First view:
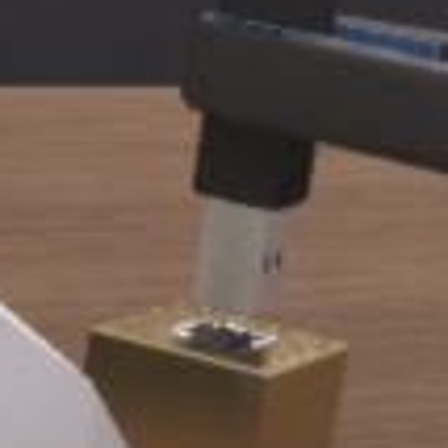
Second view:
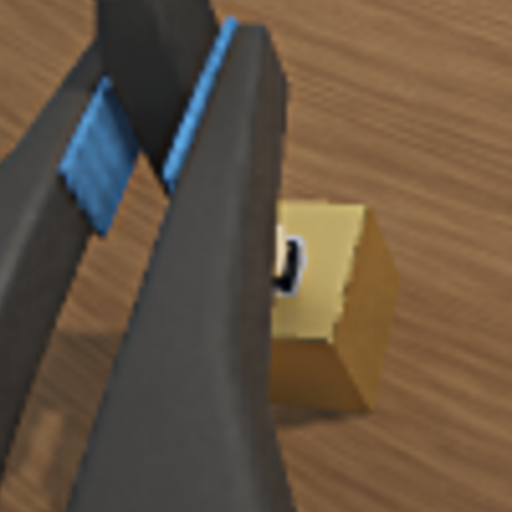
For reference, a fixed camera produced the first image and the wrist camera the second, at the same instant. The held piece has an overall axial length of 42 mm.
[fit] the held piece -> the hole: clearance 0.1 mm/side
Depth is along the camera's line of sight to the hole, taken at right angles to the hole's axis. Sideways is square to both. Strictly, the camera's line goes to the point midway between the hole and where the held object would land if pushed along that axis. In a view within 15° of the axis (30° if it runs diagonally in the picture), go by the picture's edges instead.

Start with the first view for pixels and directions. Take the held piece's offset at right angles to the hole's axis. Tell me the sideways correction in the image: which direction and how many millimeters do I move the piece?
Left, 1 mm

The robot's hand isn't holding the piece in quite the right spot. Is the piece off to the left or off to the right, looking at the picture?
It's off to the right.

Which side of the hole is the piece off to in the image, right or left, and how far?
Right, 1 mm
